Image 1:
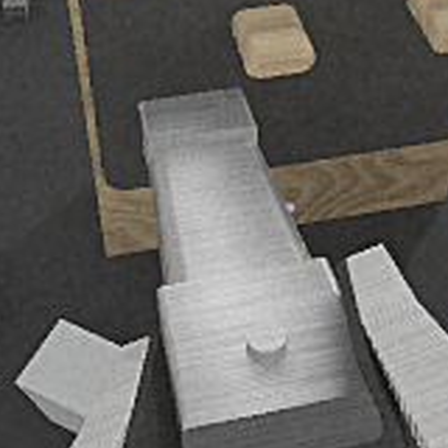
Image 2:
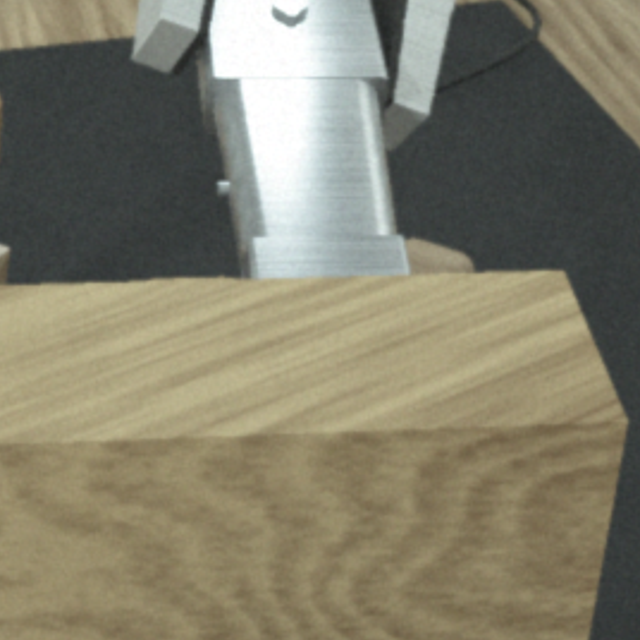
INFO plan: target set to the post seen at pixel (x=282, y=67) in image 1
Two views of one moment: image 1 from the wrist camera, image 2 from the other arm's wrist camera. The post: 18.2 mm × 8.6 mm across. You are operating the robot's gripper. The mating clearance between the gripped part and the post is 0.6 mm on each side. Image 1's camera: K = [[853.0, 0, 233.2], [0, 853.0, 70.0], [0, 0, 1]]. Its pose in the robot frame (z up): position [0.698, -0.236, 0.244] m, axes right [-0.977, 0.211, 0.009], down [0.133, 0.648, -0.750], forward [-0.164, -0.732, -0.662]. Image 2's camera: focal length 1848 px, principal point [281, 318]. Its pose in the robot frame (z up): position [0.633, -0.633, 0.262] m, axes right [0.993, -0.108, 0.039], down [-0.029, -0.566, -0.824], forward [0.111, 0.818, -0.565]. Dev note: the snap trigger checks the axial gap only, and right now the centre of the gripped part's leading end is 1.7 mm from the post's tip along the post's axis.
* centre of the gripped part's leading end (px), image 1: [192, 121]
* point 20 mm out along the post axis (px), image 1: [304, 122]
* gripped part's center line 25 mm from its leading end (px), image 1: [210, 179]
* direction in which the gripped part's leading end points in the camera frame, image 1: [-0.20, -0.50, 0.84]
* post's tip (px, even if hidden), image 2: [188, 294]
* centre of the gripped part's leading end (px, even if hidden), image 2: [333, 349]
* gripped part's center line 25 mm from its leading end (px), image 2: [317, 244]
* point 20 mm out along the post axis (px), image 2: [180, 226]
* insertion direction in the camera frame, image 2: [0.11, 0.57, -0.82]
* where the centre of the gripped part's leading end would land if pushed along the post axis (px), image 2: [335, 355]
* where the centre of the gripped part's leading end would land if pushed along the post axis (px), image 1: [191, 116]

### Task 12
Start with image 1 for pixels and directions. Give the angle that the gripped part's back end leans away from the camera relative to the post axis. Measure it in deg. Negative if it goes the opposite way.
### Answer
-10

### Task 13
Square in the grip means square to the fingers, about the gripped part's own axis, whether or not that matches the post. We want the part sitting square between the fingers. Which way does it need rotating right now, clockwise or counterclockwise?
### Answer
It needs rotating counterclockwise, by 21°.

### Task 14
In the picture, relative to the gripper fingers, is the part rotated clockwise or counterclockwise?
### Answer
It's rotated clockwise.

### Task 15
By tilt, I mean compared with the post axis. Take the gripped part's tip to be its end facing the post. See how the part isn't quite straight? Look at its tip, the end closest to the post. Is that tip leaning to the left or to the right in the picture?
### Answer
Left

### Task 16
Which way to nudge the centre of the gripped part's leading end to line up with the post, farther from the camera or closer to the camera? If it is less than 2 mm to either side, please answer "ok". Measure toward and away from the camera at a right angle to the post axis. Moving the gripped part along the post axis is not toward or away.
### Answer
closer

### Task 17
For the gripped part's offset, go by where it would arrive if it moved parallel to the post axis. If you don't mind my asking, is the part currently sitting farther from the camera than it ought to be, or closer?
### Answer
farther

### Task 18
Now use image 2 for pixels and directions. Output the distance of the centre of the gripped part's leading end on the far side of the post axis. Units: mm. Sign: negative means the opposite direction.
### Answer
16.7

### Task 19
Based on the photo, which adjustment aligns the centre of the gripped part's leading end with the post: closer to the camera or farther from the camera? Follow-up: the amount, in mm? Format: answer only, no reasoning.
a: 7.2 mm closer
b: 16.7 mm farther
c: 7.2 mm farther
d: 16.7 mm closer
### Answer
d
